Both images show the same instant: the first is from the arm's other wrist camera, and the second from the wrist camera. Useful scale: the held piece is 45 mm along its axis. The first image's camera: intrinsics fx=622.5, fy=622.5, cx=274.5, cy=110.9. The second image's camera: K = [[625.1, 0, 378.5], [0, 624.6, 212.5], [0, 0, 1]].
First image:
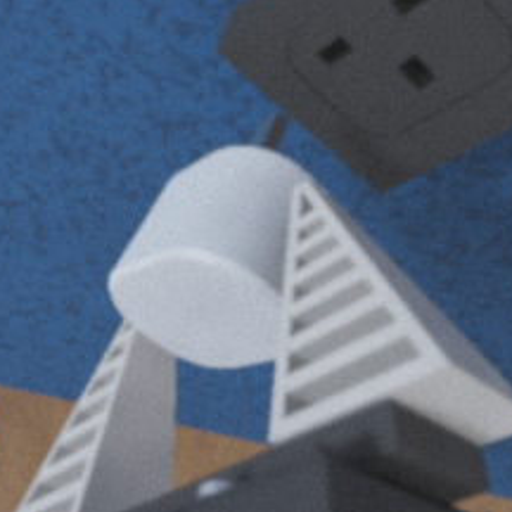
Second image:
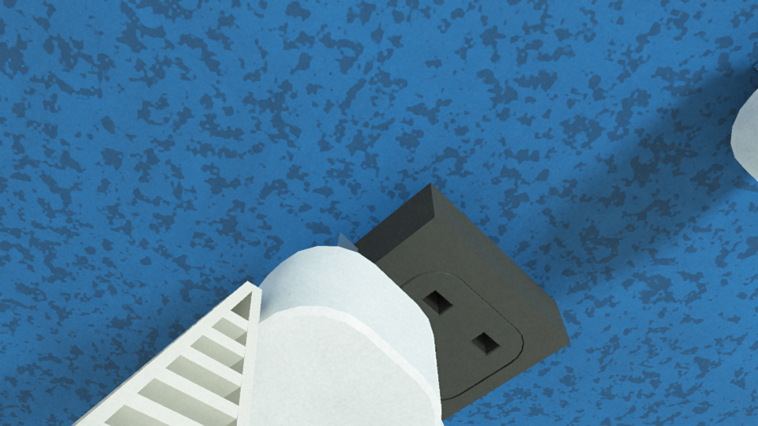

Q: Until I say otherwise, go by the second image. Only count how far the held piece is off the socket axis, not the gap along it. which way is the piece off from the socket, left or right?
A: left
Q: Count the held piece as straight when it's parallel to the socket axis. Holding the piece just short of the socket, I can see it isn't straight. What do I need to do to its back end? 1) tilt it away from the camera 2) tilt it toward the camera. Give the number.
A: 1
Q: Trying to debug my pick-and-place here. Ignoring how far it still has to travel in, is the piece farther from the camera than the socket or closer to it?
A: Closer
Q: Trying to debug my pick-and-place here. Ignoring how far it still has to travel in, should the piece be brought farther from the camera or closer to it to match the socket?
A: Farther
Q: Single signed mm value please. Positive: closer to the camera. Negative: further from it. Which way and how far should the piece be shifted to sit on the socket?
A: -28.9
